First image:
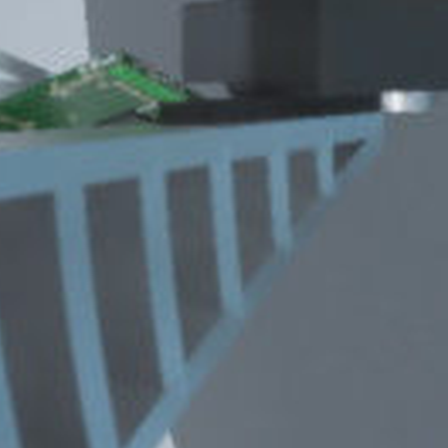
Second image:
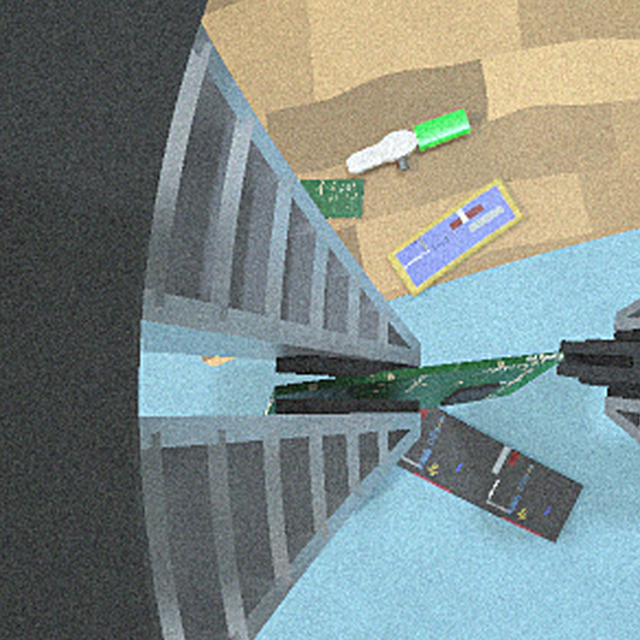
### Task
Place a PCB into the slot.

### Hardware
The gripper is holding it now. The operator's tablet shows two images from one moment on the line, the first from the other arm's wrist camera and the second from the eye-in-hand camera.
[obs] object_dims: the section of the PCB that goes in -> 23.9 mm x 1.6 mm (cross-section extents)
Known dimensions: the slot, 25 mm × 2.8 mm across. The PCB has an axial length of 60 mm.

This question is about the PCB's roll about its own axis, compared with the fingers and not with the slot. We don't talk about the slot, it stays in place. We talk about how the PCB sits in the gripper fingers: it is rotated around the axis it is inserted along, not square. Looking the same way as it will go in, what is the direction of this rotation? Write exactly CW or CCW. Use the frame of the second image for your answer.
CCW

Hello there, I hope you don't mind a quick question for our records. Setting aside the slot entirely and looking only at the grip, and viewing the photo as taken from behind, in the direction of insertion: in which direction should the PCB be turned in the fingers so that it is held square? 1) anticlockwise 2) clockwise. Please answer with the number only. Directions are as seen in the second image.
2

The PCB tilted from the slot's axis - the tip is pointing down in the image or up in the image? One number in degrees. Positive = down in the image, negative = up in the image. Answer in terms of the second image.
-11

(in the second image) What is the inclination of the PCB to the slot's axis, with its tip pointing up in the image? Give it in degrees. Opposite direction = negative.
11

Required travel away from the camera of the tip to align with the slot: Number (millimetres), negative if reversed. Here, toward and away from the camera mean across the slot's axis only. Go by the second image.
0

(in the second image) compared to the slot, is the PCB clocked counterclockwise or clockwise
counterclockwise

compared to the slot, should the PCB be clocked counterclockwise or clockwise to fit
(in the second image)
clockwise
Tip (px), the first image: (182, 89)
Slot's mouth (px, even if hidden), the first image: (268, 45)
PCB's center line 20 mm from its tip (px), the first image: (97, 119)
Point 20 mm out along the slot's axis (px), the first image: (167, 50)
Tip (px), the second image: (534, 374)
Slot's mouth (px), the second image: (597, 360)
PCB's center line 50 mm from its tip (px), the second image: (315, 405)
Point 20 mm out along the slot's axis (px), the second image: (527, 349)
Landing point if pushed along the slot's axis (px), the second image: (593, 381)
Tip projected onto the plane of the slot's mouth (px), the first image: (270, 87)

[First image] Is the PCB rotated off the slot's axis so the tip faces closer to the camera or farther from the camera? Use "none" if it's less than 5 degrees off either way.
none
